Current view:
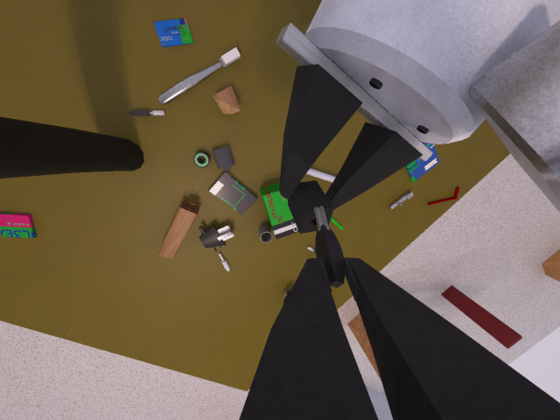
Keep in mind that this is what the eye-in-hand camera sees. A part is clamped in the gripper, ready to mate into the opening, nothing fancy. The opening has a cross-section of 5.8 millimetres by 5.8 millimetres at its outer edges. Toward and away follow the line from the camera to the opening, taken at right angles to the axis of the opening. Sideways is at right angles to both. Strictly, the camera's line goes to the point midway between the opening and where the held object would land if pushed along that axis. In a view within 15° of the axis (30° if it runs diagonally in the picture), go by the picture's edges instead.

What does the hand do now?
Swing the part's back end 11° to the right and 10° further from the camera, pivoting on its tip. Turn it 28° anticlockwise, as seen from its back end. Shift the part 0.40 cm to the left and 0.91 cm further from the camera. Then slide it straight in.
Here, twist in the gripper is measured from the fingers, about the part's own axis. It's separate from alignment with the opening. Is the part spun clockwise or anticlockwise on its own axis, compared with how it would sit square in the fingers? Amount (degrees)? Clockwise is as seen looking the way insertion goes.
Unclear from this view: probably between 61° clockwise and 20° clockwise. I'd look again from closer, or from another side.
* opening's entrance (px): (316, 221)
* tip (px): (318, 209)
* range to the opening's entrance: 11.2 cm
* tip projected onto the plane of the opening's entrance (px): (318, 207)
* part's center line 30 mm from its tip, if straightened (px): (347, 261)
